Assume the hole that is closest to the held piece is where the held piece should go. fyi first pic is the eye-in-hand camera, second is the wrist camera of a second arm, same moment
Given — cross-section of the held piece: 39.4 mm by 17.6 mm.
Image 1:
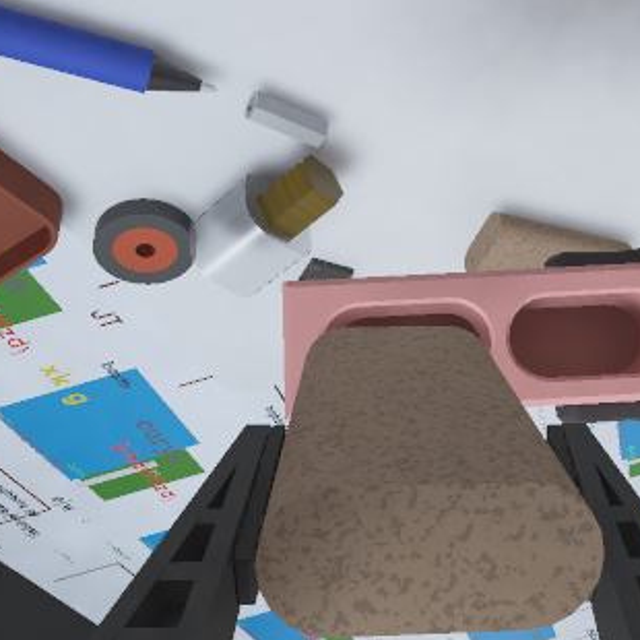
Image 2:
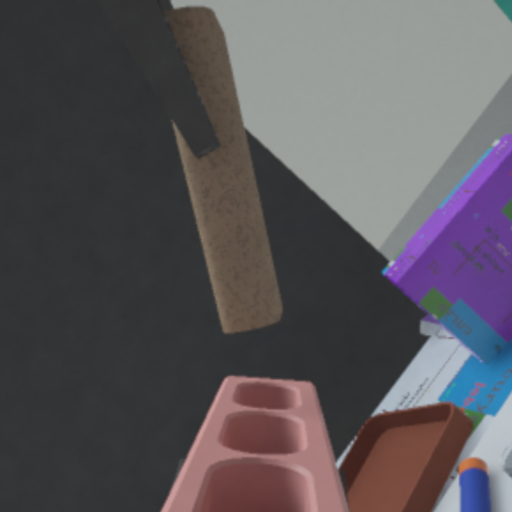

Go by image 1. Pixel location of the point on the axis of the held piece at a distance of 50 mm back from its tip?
(413, 452)
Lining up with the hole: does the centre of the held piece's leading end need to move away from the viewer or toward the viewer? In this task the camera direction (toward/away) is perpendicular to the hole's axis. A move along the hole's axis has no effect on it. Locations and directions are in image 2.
toward
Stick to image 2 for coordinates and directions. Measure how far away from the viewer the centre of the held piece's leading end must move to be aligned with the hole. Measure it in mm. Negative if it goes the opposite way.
-1.9
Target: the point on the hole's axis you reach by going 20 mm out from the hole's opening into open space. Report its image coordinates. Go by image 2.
(271, 333)
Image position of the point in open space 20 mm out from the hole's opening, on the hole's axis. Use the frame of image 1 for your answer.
(405, 340)
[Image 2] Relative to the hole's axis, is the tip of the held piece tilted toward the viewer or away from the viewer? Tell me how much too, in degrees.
away, 3°
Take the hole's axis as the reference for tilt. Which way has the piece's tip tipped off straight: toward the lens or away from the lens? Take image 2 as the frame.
Away from the lens, by 3°.
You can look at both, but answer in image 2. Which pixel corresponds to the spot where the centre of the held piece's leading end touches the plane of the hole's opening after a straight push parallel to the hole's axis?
(250, 391)
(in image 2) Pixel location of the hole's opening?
(267, 394)
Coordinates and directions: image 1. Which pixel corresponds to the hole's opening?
(406, 344)
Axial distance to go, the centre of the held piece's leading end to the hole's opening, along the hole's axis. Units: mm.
23.7 mm
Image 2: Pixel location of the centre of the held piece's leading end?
(254, 319)
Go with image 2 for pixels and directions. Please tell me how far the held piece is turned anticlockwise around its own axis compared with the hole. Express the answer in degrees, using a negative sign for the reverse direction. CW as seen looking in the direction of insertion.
-3
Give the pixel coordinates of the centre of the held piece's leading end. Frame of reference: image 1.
(397, 367)
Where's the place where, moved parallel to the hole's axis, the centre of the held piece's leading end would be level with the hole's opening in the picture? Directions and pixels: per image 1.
(400, 369)
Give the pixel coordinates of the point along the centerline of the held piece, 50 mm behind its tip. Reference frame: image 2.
(217, 154)
